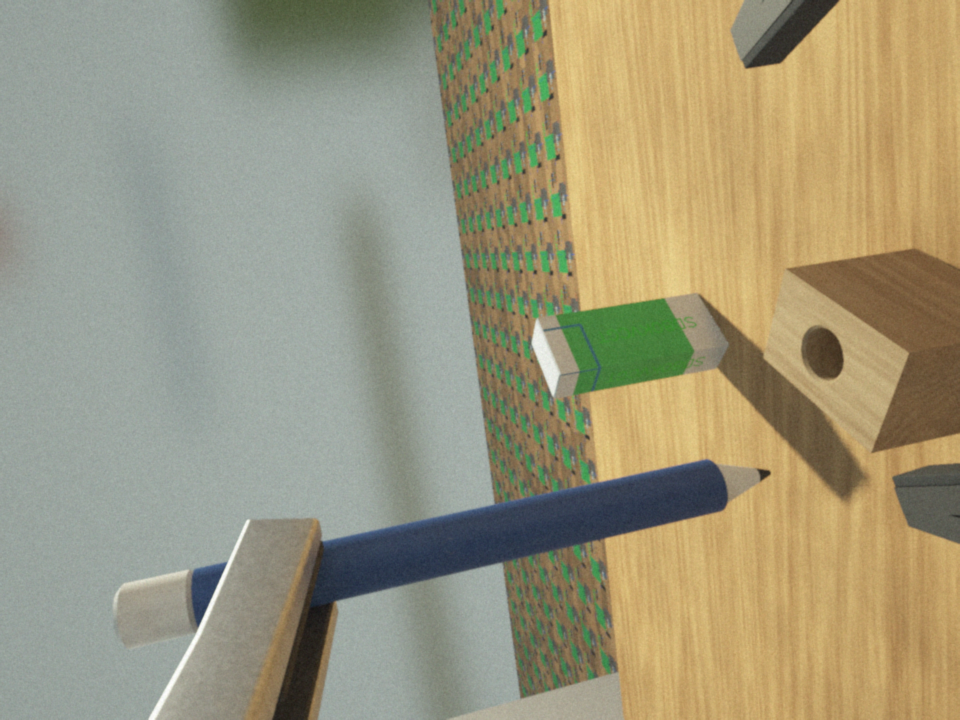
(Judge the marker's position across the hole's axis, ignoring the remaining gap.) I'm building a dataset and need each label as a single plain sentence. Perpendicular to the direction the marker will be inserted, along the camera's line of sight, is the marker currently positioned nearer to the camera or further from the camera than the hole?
It is positioned nearer to the camera.
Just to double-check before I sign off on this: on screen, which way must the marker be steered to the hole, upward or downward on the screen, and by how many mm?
Upward, 24 mm
